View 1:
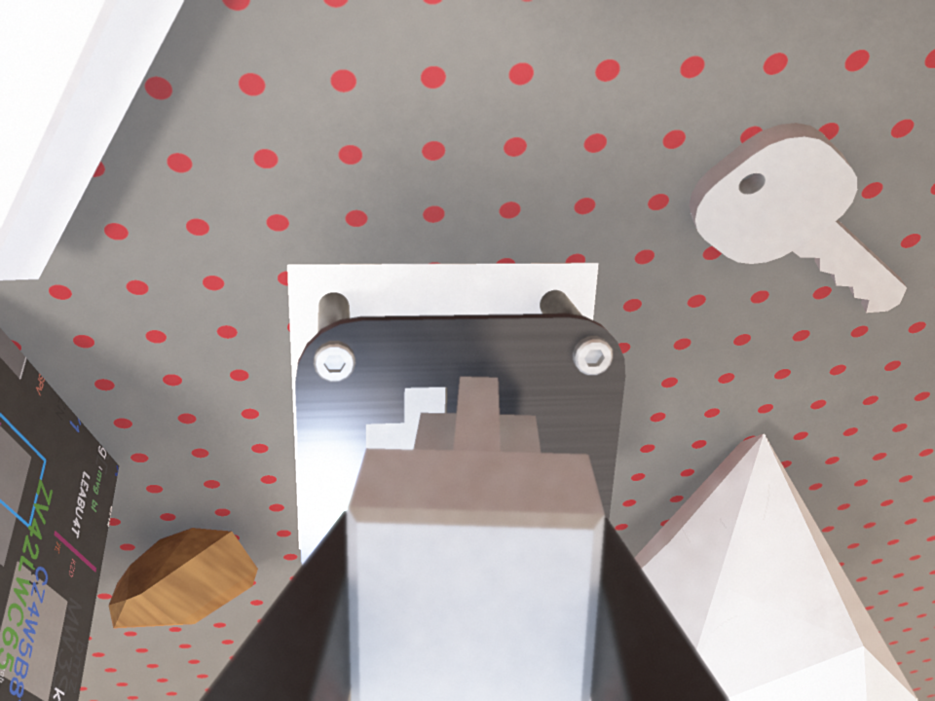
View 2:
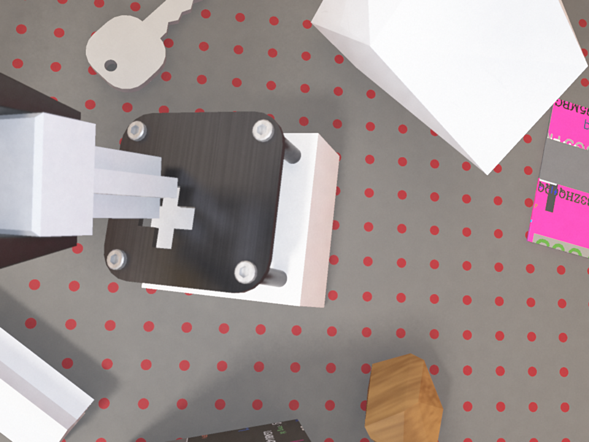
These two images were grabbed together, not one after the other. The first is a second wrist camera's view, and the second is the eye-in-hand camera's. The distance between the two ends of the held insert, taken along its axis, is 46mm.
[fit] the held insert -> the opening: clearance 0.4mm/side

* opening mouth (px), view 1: [425, 441]
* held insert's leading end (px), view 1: [477, 429]
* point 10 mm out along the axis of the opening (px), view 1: [432, 476]
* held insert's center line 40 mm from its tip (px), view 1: [473, 589]
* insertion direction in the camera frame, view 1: [-0.15, -0.37, 0.92]
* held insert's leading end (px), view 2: [154, 188]
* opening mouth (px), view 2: [165, 216]
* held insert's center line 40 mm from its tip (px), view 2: [23, 176]
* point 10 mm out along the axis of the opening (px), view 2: [143, 209]
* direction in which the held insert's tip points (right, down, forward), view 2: [0.42, 0.00, 0.91]
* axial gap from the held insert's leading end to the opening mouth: 2.7 mm
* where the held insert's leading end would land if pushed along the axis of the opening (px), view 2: [160, 190]
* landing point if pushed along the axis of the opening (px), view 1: [474, 420]

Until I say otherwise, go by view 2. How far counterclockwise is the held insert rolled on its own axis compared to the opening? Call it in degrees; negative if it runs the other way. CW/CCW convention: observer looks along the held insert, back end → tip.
1

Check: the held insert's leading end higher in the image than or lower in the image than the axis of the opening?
higher

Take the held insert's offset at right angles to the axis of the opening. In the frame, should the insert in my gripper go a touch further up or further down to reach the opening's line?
down

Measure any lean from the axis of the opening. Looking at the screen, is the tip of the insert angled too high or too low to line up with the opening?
Too high

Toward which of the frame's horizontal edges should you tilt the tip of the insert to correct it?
Toward the bottom edge

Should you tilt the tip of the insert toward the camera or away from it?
away

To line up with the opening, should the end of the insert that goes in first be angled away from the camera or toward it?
away

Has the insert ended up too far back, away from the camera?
Yes

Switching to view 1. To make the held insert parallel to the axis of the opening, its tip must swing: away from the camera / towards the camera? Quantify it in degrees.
towards, 7°

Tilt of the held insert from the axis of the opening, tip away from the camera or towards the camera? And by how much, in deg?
away, 7°
